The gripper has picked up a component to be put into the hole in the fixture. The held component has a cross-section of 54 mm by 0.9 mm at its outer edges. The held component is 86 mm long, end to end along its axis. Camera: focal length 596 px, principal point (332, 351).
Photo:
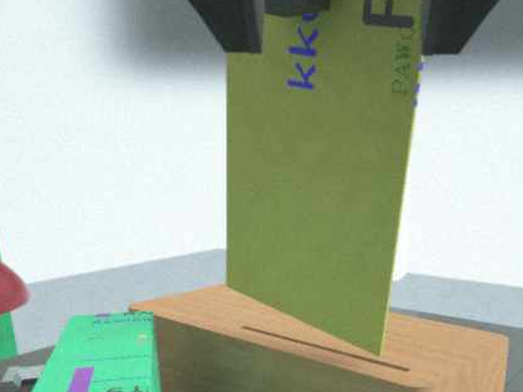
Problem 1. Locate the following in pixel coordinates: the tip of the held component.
(296, 318)
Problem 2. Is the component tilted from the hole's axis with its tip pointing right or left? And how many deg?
Left, 4°
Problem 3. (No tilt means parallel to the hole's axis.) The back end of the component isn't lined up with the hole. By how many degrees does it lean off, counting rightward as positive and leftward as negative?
+4°
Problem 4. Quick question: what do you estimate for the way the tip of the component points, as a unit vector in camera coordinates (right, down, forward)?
[-0.08, 0.88, 0.47]
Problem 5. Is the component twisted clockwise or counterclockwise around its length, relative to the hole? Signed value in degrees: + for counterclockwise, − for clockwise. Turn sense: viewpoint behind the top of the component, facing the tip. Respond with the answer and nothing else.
-1
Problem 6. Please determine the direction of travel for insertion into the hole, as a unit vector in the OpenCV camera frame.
[0.00, 0.95, 0.32]
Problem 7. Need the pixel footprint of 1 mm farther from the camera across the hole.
1.2
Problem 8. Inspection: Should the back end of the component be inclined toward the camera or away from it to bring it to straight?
The back end should be inclined 10° away from the camera.
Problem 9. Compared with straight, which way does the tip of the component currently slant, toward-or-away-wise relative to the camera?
Away from the camera
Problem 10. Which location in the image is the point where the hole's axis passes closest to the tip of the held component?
(316, 323)
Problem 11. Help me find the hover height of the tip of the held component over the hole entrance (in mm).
6 mm
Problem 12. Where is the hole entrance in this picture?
(316, 346)
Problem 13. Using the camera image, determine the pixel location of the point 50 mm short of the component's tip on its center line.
(309, 111)
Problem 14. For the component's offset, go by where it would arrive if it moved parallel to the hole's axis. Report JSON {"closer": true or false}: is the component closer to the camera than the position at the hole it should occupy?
{"closer": false}
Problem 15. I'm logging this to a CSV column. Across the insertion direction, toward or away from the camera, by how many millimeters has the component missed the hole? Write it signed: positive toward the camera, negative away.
-4
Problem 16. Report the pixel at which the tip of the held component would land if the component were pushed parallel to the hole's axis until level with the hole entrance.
(297, 341)
